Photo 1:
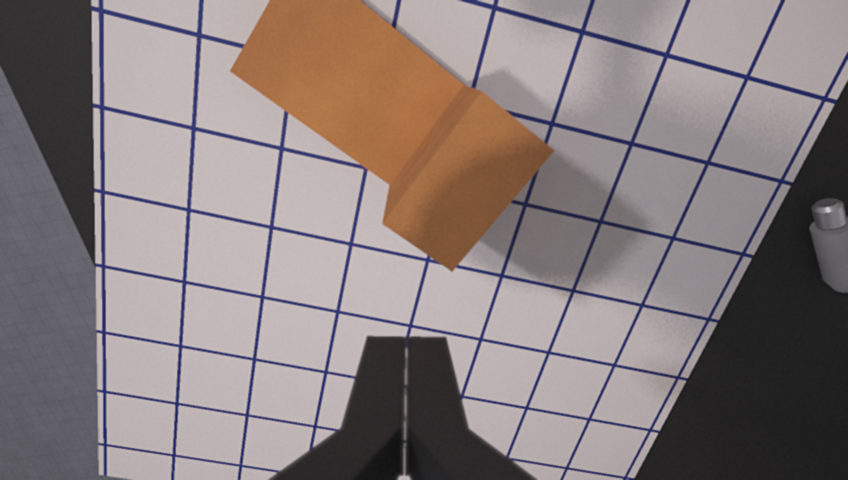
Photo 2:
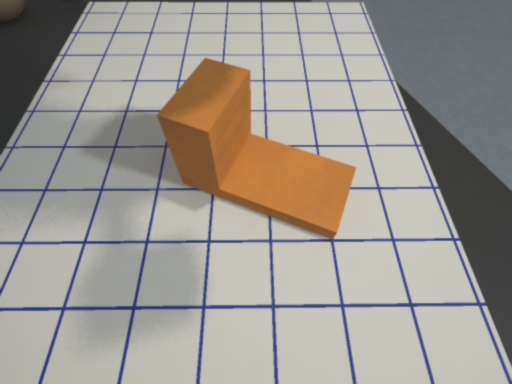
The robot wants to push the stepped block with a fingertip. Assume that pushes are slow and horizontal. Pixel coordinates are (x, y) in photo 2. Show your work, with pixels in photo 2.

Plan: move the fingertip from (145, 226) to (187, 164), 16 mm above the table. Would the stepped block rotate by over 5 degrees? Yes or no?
Center of mass: (238, 148)
Looking along the push, its line passes 32 mm left of the center of mass.
Pushing on the left turns it clockwise.
Answer: Yes
